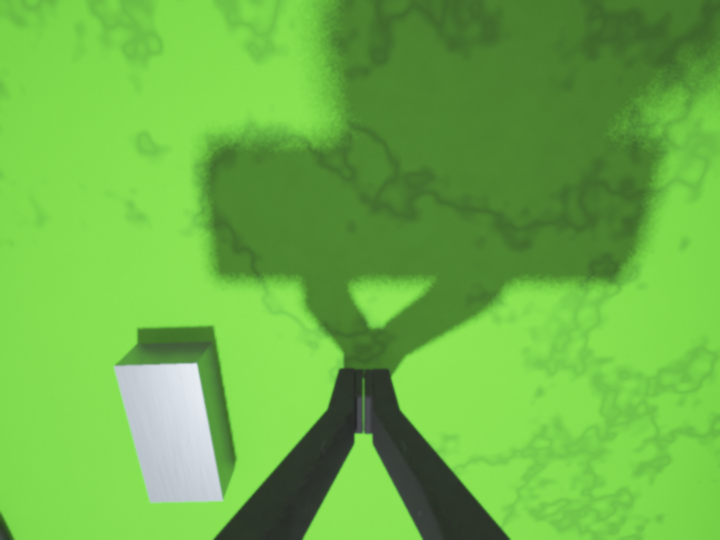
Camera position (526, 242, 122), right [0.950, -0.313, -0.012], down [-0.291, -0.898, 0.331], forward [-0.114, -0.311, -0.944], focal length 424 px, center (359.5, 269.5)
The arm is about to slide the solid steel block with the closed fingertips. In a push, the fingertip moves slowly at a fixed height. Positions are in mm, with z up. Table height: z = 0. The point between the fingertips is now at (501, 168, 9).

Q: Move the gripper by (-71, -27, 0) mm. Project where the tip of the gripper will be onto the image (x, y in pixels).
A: (196, 501)

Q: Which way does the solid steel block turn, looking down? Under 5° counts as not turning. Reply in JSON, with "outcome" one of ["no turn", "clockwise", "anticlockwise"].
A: {"outcome": "clockwise"}

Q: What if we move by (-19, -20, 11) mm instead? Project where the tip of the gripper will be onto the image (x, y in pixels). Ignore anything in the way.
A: (326, 474)
